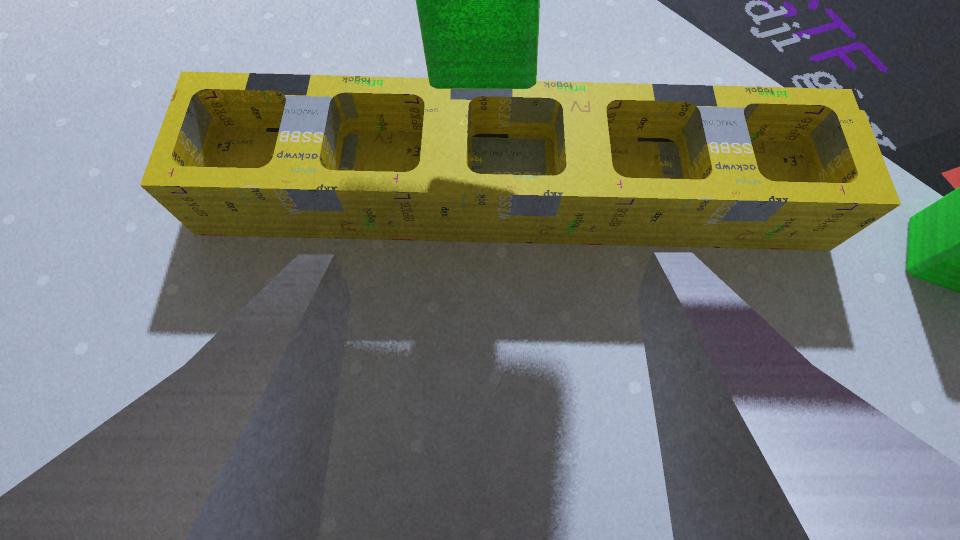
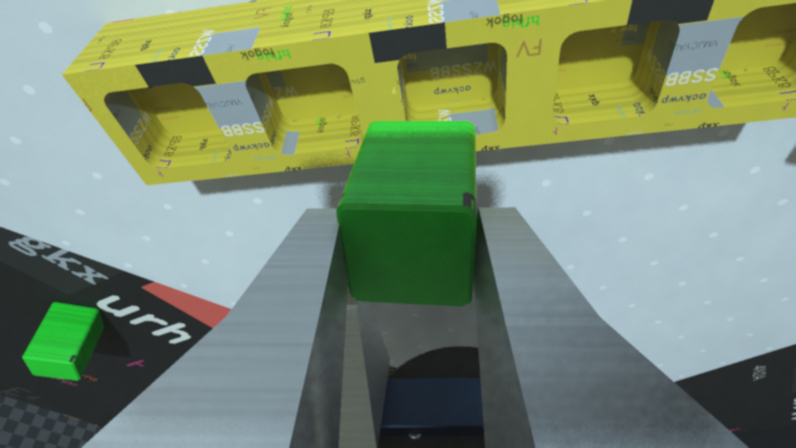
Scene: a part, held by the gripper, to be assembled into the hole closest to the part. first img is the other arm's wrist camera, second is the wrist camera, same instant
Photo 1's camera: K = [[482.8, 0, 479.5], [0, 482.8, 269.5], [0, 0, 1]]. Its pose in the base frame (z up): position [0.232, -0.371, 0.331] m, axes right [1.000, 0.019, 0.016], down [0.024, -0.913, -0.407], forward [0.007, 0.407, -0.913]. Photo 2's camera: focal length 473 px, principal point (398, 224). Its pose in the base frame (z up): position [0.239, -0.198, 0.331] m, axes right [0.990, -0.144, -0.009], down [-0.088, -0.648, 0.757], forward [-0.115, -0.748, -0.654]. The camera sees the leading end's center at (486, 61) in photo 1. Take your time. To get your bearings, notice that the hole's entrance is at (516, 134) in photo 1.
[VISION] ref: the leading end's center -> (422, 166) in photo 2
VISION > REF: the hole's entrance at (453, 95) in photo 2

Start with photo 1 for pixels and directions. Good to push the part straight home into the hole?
No. Tilt the part's rear end 5.5° to the right and 11.8° nearer to the camera, pivoting on its leading end. Turn it 4.2° anticlockwise, as seen from its rear end. Move the part 9.5 mm to the right. Then push it straight in.
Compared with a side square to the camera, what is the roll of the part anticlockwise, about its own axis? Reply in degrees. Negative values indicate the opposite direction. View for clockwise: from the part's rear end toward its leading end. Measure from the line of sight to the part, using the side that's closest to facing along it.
-7.0
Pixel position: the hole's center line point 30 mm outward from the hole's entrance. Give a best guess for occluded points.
(526, 51)
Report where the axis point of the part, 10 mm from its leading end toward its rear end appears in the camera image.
(484, 19)
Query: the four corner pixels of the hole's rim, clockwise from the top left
(468, 95), (562, 98), (567, 176), (465, 173)
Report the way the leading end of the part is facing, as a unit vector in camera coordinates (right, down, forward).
[0.06, 0.59, 0.81]
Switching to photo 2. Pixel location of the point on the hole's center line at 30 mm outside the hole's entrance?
(462, 169)
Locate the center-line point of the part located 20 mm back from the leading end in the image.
(414, 215)
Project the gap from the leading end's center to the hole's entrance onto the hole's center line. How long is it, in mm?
27.1 mm
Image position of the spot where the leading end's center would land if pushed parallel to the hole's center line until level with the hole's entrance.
(419, 101)
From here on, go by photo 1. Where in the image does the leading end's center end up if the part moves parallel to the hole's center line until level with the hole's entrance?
(483, 134)
